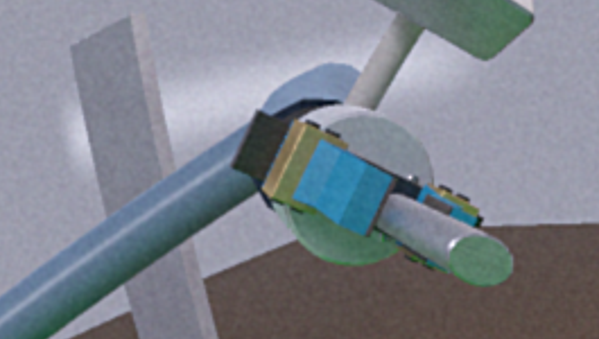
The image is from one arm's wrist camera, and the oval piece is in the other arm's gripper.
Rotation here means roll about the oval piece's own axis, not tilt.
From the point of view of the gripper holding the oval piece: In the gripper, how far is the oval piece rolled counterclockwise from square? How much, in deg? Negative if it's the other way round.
-4
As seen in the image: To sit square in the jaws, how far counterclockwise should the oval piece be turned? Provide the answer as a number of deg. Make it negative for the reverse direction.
-4
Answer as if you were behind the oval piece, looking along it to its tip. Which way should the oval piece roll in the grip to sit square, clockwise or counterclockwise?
Counterclockwise
